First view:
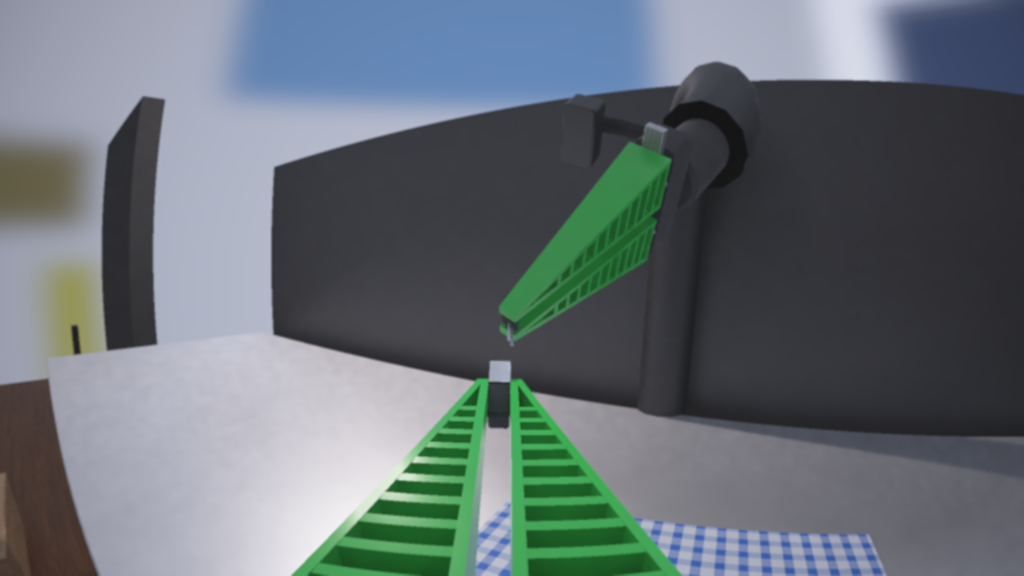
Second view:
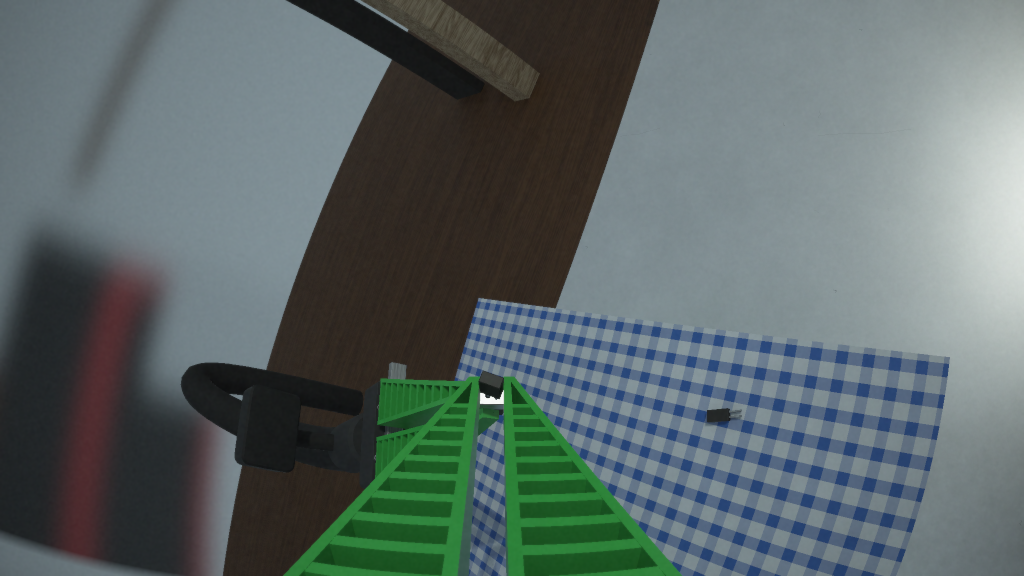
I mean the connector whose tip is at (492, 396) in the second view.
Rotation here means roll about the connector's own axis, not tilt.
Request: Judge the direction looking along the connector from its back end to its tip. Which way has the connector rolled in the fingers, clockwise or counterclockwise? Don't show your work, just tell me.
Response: Clockwise

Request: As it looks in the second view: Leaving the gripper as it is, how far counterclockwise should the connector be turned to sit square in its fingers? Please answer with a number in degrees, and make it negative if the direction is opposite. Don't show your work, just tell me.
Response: 20

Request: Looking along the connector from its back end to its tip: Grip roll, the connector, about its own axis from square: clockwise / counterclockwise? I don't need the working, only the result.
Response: Clockwise
